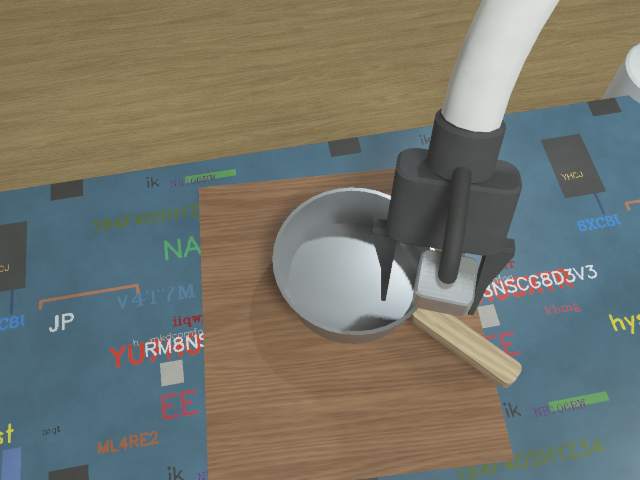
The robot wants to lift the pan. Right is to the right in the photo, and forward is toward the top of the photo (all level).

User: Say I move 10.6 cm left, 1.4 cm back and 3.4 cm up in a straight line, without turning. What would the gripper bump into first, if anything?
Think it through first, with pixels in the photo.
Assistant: Path of the gripper's tip: [426, 304] to [307, 305]
Height above the table: 3.2 cm to 6.5 cm
After 2.1 cm, a finger hits the pan at [447, 314].
Answer: The pan
